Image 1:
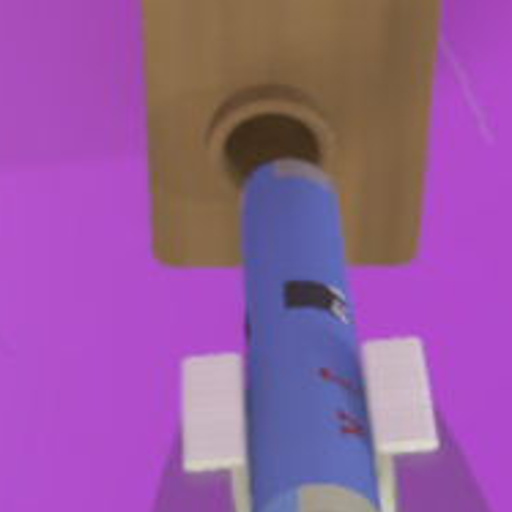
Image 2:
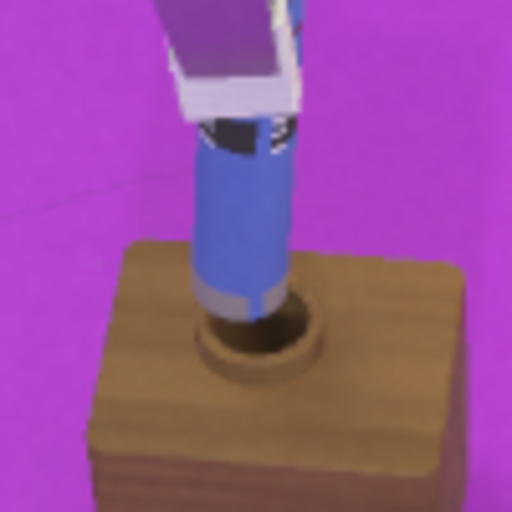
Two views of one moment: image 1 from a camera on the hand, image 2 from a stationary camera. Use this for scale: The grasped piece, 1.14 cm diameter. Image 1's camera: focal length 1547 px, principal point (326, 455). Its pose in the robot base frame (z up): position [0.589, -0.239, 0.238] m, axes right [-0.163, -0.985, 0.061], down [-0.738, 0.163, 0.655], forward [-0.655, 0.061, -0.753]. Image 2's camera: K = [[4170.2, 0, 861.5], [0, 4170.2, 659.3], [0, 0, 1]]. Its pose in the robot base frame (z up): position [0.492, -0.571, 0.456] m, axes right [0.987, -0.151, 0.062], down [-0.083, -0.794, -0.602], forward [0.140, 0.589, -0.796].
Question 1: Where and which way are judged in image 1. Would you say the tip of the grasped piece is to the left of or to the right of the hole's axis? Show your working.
Tip at (287, 197), hole at (271, 159)
Gap along the axis ≈ 5.7 mm
Pushed straight in, it lands at (285, 173)
Its miss has a component of 13.1 px to the right
Scale that way ≈ 8.24 px/mm
Offset = 13.1 / 8.24 = 1.6 mm
Answer: right
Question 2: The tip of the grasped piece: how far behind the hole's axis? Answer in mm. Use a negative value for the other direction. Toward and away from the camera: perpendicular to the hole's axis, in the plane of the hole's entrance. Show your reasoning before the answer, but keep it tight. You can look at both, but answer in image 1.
Image 1: tip at (287, 197), hole at (271, 159)
Image 2: tip at (239, 293), hole at (259, 314)
Let g be the gap along the axis, d the offset away from image 1's camera, and s the offset to the right in image 1
s ≈ 1.6 mm
In image 1 it looks 4.6 mm out along the axis: 0.5 g + 0.87 d - 0.01 s = 4.6
In image 2 it looks 2.8 mm out along the axis: 0.67 g + 0.08 d - 0.74 s = 2.8
Solving: g = 5.7 mm, d = 2.0 mm
Answer: 2.0
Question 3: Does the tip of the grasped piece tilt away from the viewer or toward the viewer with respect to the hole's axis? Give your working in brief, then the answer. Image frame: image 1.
If it were straight, the grasped piece would be seen about 32° from end-on
It's seen about 27° from end-on
Its back end leans 32 - 27 = 5° toward the viewer, so its tip points away from the viewer
Answer: away
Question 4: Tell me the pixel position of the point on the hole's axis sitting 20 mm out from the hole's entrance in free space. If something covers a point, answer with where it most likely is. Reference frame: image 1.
(277, 250)
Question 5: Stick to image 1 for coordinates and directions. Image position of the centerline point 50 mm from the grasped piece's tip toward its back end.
(309, 438)
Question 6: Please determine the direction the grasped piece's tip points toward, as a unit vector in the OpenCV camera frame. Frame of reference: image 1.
[-0.06, -0.59, 0.81]
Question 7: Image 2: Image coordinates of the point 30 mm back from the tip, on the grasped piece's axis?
(247, 119)
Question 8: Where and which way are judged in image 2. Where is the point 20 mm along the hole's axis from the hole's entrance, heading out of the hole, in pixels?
(250, 201)
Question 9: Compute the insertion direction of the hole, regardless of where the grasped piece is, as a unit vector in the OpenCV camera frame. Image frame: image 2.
[-0.06, 0.60, 0.80]
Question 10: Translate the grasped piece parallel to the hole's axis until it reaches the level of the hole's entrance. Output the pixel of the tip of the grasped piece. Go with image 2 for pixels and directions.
(241, 324)
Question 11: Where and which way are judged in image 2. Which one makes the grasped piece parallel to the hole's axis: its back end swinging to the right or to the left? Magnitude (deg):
left, 5 degrees
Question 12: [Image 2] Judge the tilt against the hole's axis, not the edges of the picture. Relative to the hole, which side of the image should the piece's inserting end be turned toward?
Right
